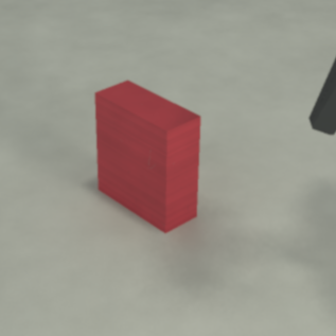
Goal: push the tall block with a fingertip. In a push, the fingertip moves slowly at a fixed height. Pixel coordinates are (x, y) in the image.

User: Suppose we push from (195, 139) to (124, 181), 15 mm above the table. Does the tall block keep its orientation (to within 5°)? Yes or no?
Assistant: No
